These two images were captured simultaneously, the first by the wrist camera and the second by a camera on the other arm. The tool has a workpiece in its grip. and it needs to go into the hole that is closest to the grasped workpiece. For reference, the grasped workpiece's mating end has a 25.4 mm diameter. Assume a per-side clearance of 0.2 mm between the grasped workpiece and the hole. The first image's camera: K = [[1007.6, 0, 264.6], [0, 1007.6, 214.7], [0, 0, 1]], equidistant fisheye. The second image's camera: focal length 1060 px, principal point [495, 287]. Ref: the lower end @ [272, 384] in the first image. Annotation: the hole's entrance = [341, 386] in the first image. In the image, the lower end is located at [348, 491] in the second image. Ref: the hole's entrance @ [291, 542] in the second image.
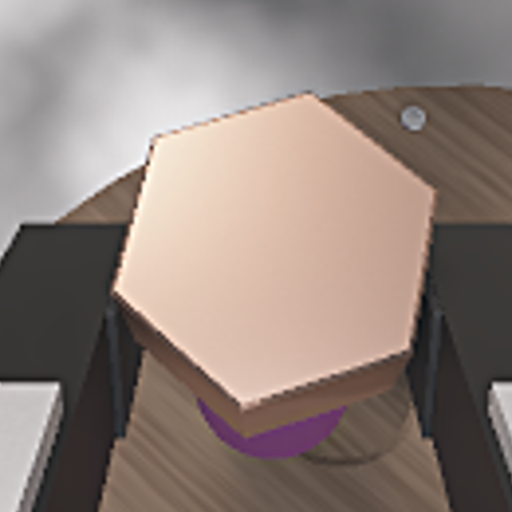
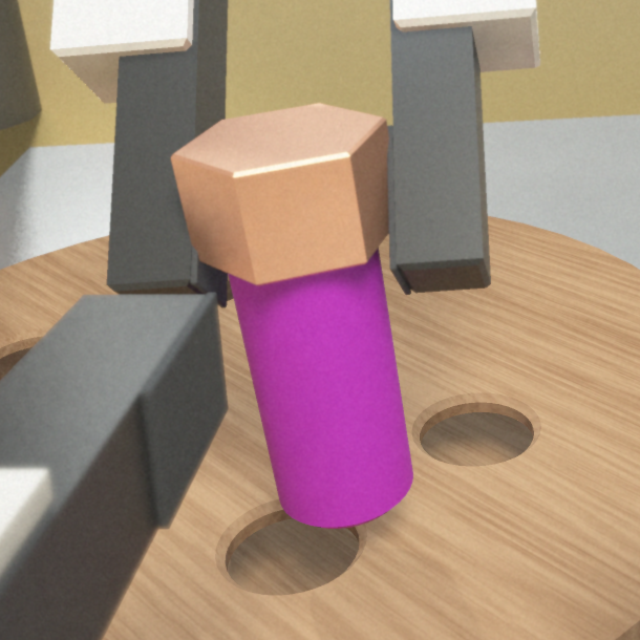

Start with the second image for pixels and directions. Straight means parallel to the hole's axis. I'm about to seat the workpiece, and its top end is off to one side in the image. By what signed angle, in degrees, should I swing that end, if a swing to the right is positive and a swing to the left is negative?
3°
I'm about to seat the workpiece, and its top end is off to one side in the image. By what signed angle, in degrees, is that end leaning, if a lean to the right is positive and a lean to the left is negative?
-3°
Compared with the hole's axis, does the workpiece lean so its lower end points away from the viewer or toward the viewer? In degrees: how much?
toward, 1 degree
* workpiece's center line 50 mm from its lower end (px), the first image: [275, 300]
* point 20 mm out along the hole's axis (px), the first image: [344, 360]
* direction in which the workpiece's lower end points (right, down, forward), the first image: [0.00, 0.36, 0.93]
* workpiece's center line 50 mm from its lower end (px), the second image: [302, 253]
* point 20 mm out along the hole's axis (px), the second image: [278, 457]
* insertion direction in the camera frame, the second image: [0.03, 0.89, 0.45]
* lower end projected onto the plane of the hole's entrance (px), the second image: [353, 535]
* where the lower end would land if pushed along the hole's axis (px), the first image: [275, 396]
